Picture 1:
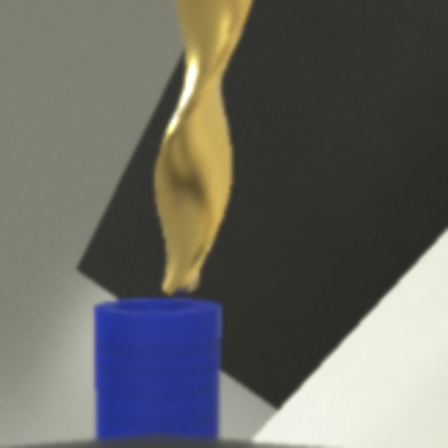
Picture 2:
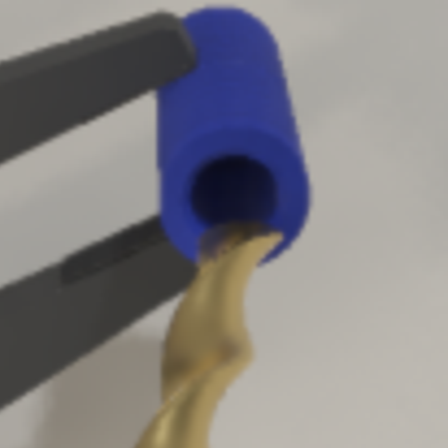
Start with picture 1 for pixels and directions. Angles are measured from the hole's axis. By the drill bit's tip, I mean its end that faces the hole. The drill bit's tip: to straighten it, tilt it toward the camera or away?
Toward, by 15°.

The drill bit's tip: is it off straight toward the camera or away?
Away, by 15°.

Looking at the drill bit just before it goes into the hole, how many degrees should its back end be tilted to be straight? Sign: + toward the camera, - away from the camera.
-15°

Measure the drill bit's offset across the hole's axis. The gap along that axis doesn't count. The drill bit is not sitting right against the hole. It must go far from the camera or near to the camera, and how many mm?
Far from the camera, by 1 mm.

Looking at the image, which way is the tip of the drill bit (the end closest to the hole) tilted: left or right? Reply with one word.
left

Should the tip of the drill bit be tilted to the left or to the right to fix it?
The tip should be tilted to the right.

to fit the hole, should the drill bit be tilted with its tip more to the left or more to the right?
right

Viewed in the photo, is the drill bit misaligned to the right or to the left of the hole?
Right

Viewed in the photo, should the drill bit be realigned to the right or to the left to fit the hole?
Left

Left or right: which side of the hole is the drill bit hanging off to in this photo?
right
